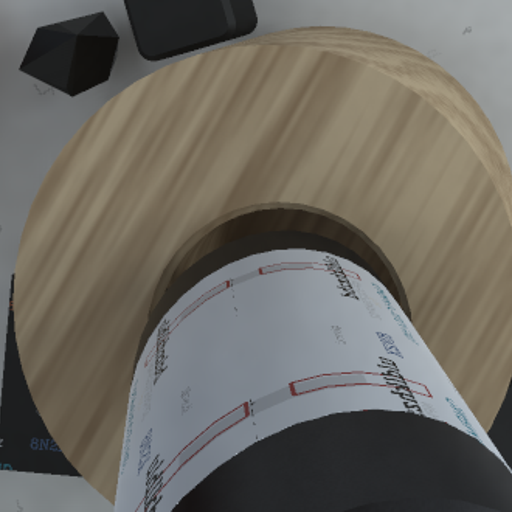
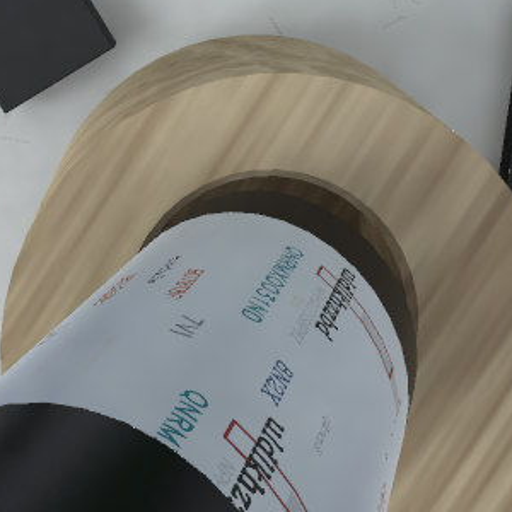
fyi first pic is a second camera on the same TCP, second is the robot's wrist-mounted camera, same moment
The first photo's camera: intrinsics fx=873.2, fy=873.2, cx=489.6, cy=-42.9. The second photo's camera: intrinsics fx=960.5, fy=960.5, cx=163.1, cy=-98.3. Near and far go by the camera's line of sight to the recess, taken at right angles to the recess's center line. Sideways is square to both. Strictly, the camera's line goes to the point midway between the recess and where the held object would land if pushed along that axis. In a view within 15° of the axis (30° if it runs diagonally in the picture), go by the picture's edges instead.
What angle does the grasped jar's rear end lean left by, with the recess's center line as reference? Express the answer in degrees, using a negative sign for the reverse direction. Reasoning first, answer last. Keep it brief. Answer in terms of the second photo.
Leading end at [272, 330]
50 mm back along its center line: [193, 462]
If it were straight, that would be at [305, 472]
The difference has a component of 107.5 px left
At about 6.42 px/mm, that's 107.5 / 6.42 = 16.7 mm
Its rear end leans asin(16.7 / 50) = 20° that way, so its leading end points right
Final answer: 20
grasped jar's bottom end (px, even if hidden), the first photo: [272, 358]
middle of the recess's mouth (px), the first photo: [279, 335]
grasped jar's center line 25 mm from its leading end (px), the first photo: [283, 408]
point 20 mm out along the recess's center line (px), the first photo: [256, 375]
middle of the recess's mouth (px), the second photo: [270, 316]
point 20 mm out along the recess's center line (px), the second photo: [280, 360]
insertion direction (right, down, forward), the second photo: [0.01, 0.01, 1.00]
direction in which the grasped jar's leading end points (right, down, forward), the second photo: [0.35, 0.00, 0.94]
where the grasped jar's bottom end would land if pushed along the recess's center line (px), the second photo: [267, 311]
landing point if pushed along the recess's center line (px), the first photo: [282, 340]
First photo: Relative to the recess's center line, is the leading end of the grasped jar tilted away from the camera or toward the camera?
away
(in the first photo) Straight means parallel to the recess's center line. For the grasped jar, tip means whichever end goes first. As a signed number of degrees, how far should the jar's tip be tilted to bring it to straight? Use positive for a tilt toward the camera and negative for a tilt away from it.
+12°
